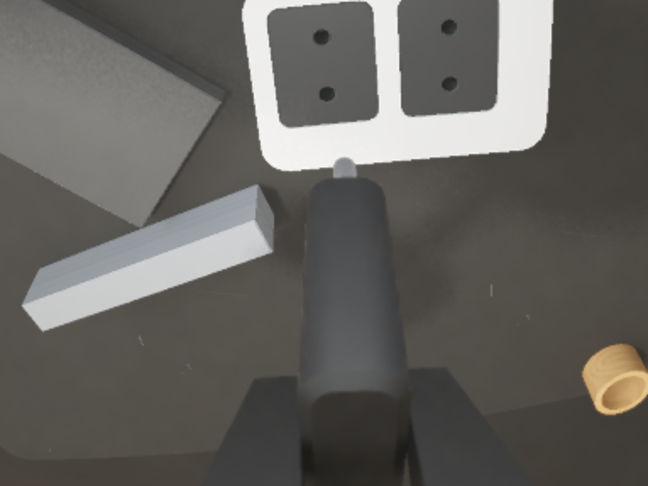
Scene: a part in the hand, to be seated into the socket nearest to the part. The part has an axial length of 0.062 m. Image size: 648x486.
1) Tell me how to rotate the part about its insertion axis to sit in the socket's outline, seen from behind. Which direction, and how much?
Counterclockwise, 3 degrees
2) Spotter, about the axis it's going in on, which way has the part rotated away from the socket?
Clockwise
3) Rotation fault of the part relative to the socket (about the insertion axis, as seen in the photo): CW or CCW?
CW
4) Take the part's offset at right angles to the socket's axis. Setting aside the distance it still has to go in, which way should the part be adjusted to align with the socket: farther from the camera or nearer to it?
Nearer
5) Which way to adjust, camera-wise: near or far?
Near.
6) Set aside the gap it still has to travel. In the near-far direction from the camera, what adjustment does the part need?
Move it nearer the camera.
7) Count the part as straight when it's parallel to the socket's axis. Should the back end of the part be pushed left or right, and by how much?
Right, 3°
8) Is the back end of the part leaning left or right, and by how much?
Left, 3°
